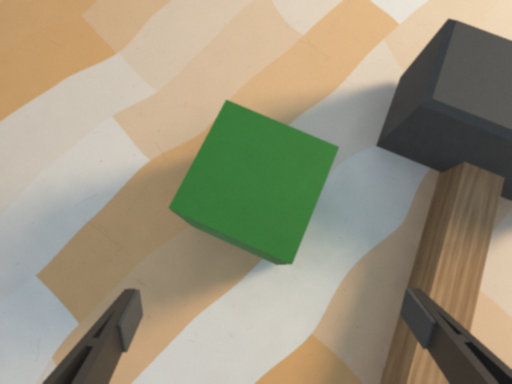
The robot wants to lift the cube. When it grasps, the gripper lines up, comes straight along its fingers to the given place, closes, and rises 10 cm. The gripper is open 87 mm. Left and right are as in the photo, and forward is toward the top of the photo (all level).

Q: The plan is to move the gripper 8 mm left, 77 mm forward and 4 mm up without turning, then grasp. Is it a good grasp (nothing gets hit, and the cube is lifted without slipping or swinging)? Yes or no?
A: No

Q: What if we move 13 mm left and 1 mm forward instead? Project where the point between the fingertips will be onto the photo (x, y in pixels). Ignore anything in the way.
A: (235, 297)

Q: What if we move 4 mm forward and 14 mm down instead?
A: (270, 285)
